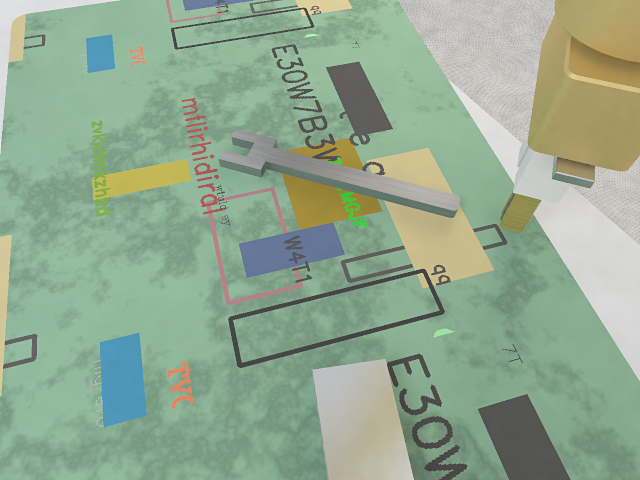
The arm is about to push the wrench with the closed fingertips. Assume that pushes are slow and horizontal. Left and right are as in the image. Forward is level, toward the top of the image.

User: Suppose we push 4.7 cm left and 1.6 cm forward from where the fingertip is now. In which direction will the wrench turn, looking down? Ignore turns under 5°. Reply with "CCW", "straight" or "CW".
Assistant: straight
